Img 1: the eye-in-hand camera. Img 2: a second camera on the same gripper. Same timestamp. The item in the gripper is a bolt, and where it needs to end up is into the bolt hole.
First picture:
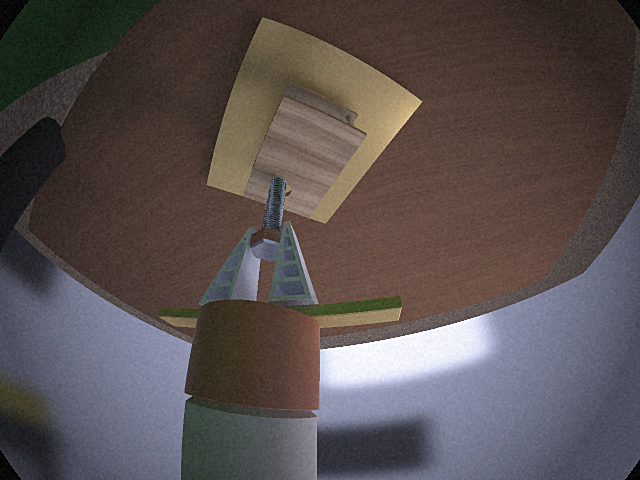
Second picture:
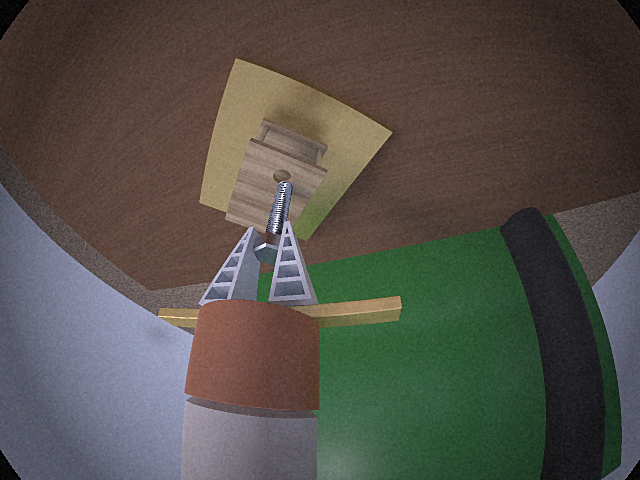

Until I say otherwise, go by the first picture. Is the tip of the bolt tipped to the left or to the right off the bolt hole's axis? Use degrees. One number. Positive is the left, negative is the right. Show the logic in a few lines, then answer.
Tip at (278, 182)
50 mm back along its center line: (270, 234)
If it were straight, that would be at (270, 234)
The difference has a component of 0.0 px to the left
At about 1.69 px/mm, that's 0.0 / 1.69 = 0.0 mm
Its tail end leans asin(0.0 / 50) = 0° that way
Answer: 0
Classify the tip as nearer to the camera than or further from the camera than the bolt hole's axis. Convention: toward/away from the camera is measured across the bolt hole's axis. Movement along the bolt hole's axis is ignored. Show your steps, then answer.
The first picture: tip at (278, 182), bolt hole at (282, 190)
The second picture: tip at (285, 187), bolt hole at (282, 177)
Let g be the gap along the axis, d the offset away from the first picture's camera, and s the offset to the right in the first picture
s ≈ -3.8 mm
In the first picture it looks -4.9 mm out along the axis: 0.63 g + 0.78 d + 0.01 s = -4.9
In the second picture it looks 6.6 mm out along the axis: 0.6 g - 0.8 d + 0.07 s = 6.6
Solving: g = 1.5 mm, d = -7.5 mm
Answer: nearer
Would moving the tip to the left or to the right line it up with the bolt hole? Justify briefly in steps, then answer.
Tip at (278, 182), bolt hole at (282, 190)
Gap along the axis ≈ 1.5 mm
Pushed straight in, it lands at (278, 181)
Its miss has a component of 5.0 px to the left
Scale that way ≈ 1.33 px/mm
Offset = 5.0 / 1.33 = 3.8 mm
Answer: right
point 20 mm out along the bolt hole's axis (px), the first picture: (280, 207)
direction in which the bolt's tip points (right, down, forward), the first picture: [-0.03, -0.79, 0.62]
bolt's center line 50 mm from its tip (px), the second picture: (273, 238)
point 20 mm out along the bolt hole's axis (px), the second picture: (277, 194)
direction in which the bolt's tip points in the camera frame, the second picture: [0.03, -0.78, 0.62]
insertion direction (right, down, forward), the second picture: [0.03, -0.78, 0.62]
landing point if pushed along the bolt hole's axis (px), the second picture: (285, 185)
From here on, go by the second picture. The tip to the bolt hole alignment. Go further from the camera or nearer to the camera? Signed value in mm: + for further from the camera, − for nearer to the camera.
-7.2
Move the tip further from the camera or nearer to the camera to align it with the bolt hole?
nearer
